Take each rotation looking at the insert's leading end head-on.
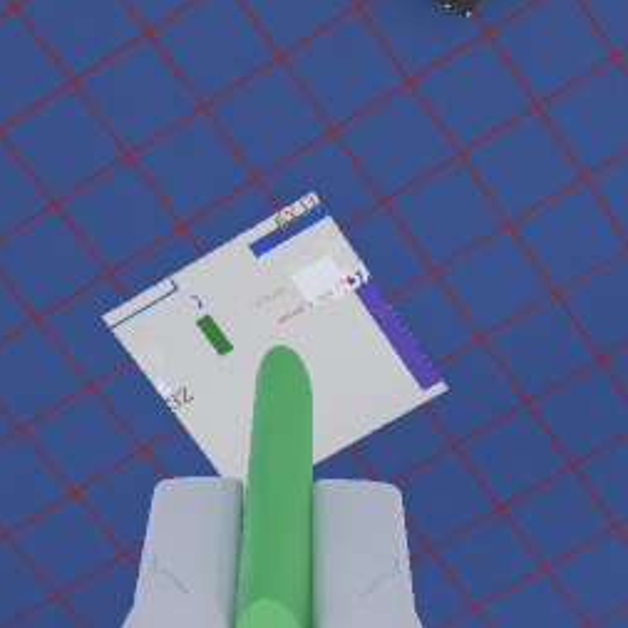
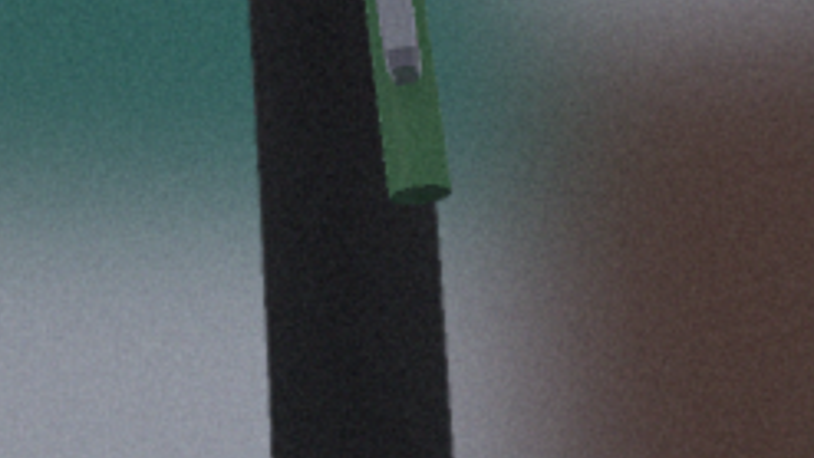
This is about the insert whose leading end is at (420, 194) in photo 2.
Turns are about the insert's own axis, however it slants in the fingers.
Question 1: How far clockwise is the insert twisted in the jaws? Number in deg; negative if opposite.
6
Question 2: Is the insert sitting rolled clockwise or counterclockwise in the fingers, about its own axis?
clockwise
